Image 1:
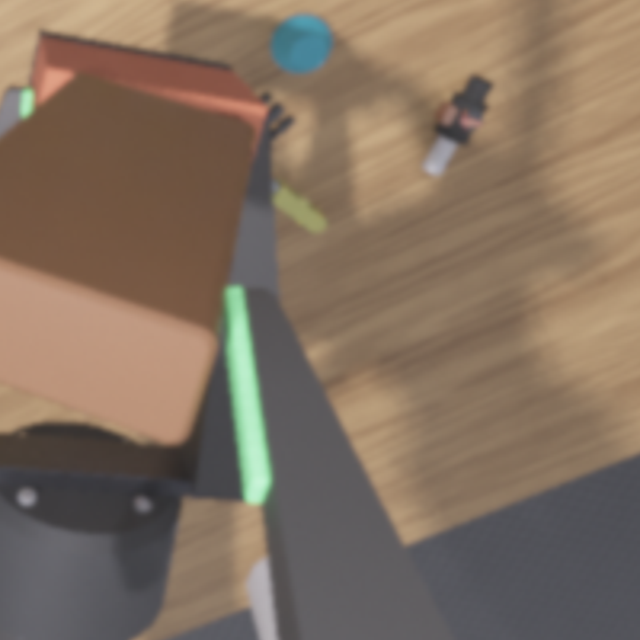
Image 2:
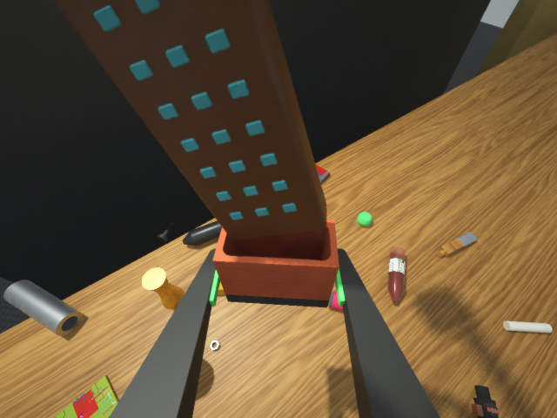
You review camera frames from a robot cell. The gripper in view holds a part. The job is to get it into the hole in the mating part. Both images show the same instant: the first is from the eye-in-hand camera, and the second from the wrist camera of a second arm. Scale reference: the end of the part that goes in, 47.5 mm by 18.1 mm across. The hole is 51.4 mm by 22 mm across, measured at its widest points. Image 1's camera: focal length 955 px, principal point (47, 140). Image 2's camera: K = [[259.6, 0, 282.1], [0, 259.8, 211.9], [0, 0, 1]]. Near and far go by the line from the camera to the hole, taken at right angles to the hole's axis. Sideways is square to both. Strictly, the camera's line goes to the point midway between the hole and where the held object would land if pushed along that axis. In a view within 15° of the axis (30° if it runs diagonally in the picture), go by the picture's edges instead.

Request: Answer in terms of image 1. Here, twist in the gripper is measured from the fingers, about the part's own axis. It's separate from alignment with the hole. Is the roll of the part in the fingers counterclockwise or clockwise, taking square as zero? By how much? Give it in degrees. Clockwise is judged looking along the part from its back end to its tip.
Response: 13° clockwise
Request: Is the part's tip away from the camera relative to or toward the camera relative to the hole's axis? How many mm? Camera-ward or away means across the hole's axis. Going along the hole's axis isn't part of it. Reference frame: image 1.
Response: 4.2 mm toward
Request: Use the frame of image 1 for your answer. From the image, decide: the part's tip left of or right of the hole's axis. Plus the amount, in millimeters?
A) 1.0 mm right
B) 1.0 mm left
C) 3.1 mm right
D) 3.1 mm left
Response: C
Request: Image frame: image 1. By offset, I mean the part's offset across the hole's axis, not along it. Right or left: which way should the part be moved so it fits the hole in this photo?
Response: left
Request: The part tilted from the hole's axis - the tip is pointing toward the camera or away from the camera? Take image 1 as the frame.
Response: Away
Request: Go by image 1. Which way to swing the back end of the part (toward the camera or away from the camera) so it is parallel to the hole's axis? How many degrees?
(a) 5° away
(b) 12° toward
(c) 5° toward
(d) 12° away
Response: d
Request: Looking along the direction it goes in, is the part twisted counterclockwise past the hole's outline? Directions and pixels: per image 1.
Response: No.
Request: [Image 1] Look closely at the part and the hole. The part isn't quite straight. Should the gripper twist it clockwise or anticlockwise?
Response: anticlockwise
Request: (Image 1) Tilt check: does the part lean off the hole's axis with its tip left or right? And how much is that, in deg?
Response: 14° right
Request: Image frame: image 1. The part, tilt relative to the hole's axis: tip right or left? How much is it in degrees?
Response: 14° right
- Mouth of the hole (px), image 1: (145, 140)
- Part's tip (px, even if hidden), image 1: (155, 130)
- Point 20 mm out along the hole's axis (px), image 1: (158, 168)
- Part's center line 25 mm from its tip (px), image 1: (138, 157)
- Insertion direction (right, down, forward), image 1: [-0.05, -0.33, 0.94]
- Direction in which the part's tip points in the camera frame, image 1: [0.25, -0.25, 0.93]
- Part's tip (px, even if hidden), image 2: (278, 221)
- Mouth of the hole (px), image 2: (277, 239)
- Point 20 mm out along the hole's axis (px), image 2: (276, 211)
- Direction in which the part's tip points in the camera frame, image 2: [0.31, 0.67, 0.68]
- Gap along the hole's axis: 7.2 mm
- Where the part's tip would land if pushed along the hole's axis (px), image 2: (278, 230)
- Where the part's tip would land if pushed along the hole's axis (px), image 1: (150, 121)
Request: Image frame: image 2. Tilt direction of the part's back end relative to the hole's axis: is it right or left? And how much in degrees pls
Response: 18° left
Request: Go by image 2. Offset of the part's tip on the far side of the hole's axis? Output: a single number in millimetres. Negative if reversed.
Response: 5.2
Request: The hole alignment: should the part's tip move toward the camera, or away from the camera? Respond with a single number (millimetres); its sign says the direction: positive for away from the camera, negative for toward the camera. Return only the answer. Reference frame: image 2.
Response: -5.2
